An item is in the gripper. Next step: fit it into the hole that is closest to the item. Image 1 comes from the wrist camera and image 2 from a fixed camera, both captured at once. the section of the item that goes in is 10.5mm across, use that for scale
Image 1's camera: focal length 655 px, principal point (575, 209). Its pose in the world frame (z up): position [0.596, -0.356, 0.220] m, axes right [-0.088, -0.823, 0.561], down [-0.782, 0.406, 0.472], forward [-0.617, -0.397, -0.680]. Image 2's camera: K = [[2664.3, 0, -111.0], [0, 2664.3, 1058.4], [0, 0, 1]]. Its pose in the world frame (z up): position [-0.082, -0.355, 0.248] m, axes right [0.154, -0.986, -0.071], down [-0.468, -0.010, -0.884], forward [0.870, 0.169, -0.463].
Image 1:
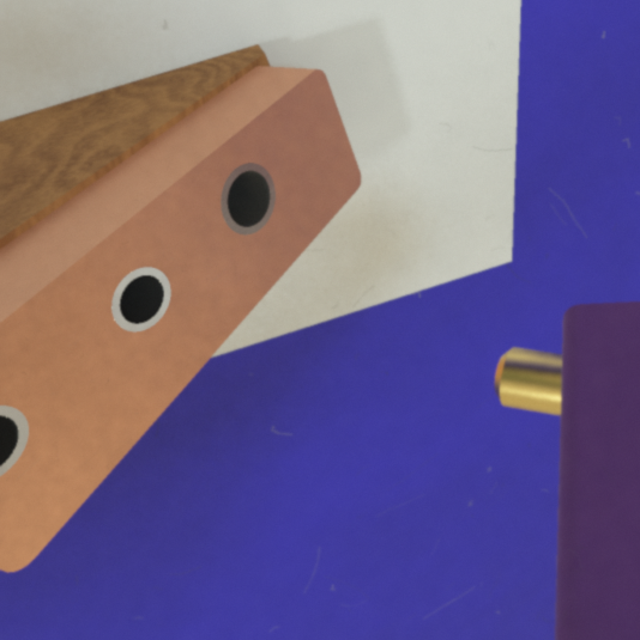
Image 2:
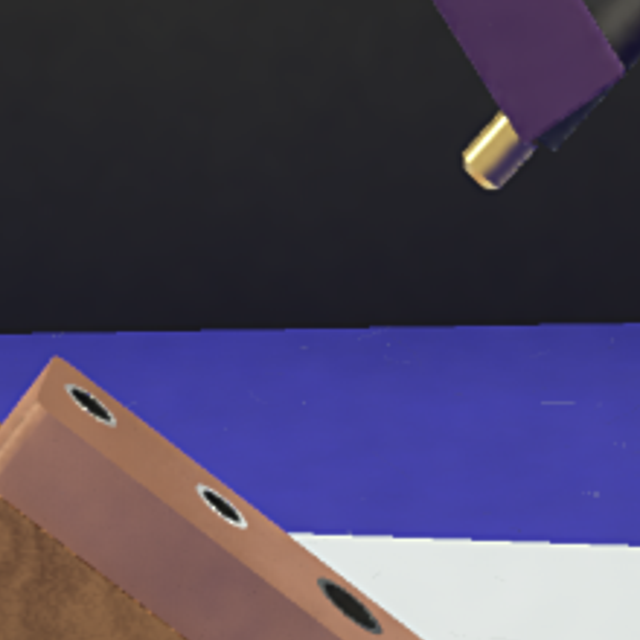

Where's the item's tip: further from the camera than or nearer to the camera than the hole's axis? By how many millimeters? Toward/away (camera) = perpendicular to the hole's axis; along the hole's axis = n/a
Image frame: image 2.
0 mm
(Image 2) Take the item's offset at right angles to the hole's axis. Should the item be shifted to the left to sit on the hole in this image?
No
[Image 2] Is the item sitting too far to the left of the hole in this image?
Yes
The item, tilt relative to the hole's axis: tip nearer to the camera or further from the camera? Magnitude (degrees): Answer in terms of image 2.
further, 1 deg
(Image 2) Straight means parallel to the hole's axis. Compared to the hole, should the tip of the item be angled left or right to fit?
Right.
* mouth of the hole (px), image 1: (142, 299)
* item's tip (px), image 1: (501, 375)
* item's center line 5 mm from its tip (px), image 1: (528, 379)
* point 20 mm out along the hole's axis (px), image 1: (216, 312)
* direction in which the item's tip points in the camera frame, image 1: [-0.97, -0.10, 0.22]
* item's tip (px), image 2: (476, 176)
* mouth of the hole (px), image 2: (221, 506)
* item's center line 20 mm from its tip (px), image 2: (546, 98)
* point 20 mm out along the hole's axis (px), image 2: (279, 435)
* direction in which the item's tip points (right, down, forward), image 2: [-0.61, 0.63, 0.48]
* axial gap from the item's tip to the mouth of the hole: 86 mm
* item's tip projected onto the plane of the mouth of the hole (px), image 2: (211, 498)
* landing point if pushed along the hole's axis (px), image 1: (131, 307)
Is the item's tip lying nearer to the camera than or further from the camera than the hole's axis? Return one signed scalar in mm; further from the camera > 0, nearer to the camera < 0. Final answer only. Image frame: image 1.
-2
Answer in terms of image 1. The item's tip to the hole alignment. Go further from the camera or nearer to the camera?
further
